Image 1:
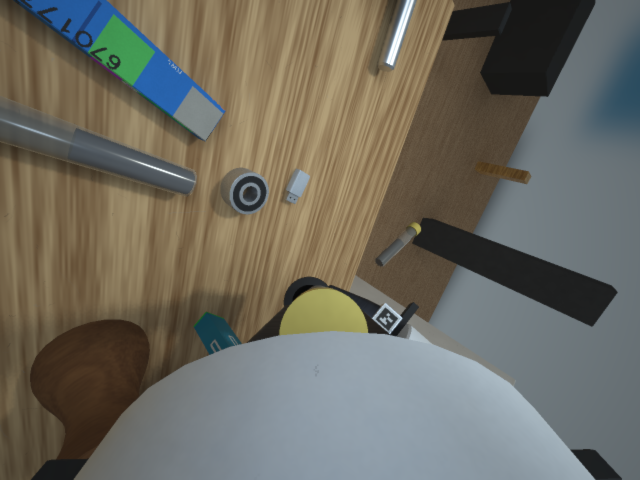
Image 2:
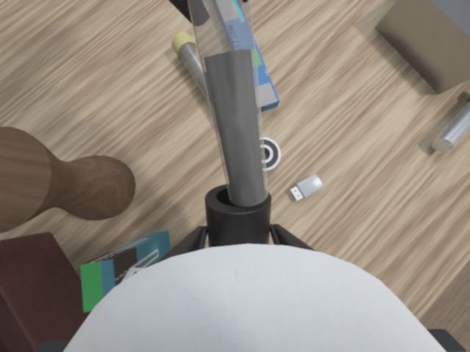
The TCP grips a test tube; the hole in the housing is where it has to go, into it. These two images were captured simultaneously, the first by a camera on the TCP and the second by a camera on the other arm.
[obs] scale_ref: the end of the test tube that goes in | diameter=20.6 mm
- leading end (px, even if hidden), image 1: (318, 299)
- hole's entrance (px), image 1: (308, 301)
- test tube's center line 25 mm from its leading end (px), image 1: (318, 302)
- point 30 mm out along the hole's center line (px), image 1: (307, 295)
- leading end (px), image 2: (248, 195)
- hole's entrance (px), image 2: (237, 195)
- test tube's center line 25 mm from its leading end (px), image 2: (242, 152)
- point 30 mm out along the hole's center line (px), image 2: (237, 141)
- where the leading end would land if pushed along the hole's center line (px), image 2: (248, 199)
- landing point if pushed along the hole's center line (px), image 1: (318, 300)
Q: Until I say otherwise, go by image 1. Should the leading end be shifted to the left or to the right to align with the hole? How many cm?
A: 0.7 cm left
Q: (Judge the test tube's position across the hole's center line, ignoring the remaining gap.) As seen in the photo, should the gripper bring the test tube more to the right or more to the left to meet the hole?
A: It should bring it more to the left.
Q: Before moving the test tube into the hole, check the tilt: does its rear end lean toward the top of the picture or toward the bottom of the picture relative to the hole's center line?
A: down
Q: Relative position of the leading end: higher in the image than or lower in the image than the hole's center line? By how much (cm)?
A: 0.1 cm higher
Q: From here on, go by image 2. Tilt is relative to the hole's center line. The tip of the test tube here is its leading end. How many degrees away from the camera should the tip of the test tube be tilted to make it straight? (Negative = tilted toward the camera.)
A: -8°
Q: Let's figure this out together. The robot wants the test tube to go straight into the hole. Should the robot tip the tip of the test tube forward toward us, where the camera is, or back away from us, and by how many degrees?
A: Forward toward us, 8 degrees.
